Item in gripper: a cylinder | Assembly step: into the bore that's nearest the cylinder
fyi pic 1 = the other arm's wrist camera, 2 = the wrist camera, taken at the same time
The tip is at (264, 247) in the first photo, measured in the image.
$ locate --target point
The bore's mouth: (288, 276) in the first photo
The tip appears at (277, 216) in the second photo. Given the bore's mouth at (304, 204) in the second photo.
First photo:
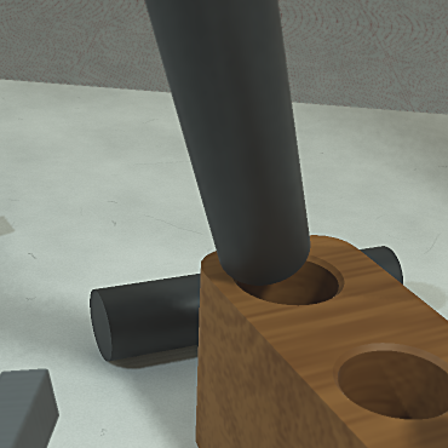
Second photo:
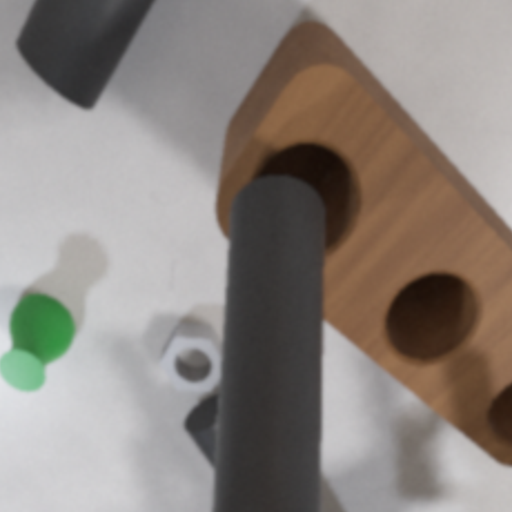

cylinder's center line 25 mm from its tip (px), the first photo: (250, 185)
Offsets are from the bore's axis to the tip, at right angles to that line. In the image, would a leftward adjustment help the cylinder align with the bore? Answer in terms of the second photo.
No
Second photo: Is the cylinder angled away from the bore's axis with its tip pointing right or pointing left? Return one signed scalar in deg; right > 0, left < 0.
+5
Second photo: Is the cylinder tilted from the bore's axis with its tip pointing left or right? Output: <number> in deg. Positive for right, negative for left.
+5
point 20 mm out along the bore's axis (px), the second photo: (307, 230)
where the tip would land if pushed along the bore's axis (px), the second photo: (277, 207)
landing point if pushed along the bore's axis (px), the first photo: (262, 270)
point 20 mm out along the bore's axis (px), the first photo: (295, 212)
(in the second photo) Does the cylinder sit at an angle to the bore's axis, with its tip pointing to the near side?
yes
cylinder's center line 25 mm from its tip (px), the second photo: (274, 290)
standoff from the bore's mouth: 0.7 cm
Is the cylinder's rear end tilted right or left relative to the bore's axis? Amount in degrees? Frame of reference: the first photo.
11° left
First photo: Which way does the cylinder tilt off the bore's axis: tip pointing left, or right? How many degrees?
11° right
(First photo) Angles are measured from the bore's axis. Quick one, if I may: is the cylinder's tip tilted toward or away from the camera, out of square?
Away
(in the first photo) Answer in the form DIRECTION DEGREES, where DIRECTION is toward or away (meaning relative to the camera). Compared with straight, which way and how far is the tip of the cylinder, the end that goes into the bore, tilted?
away 25
